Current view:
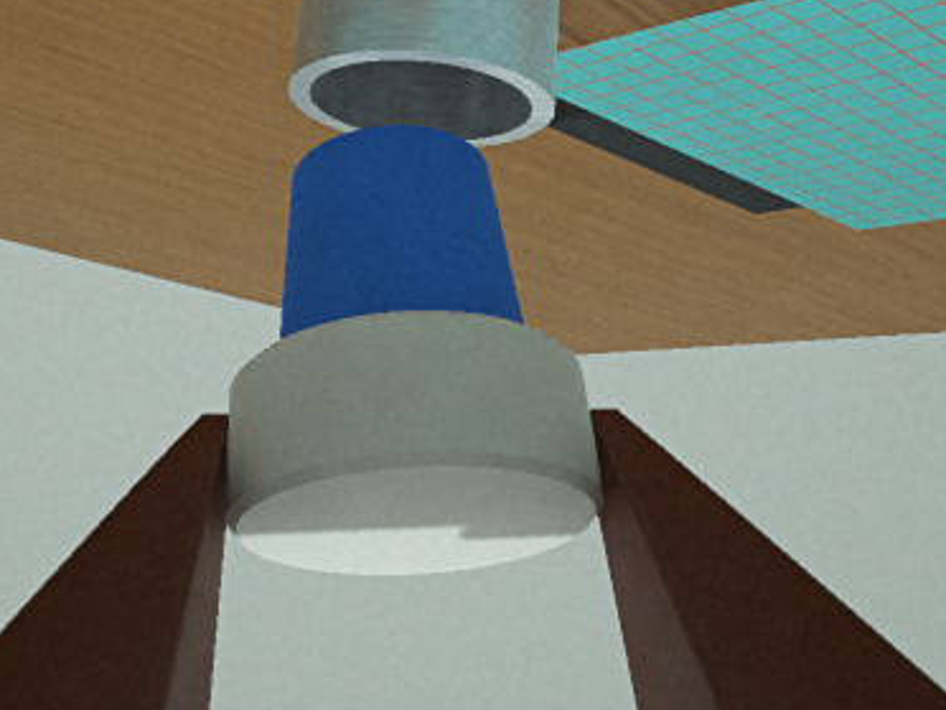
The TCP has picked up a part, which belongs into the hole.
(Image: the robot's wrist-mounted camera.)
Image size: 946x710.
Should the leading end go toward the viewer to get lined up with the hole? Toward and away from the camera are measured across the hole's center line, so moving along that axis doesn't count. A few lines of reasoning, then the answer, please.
Leading end at (390, 181), hole at (419, 103)
Gap along the axis ≈ 9.8 mm
Pushed straight in, it lands at (397, 106)
Its miss has a component of 4.6 px away from the viewer
Scale that way ≈ 2.82 px/mm
Offset = 4.6 / 2.82 = 1.6 mm
Answer: Yes

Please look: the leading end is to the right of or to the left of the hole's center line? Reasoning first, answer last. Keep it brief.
Leading end at (390, 181), hole at (419, 103)
Gap along the axis ≈ 9.8 mm
Pushed straight in, it lands at (397, 106)
Its miss has a component of 22.2 px to the left
Scale that way ≈ 8.02 px/mm
Offset = 22.2 / 8.02 = 2.8 mm
Answer: Left

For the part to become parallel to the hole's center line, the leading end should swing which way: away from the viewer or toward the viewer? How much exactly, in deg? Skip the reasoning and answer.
Toward, 15°

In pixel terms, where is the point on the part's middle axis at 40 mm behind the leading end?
(414, 517)

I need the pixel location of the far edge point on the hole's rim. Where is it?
(415, 139)

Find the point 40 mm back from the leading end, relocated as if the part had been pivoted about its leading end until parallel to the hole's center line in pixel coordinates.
(356, 532)
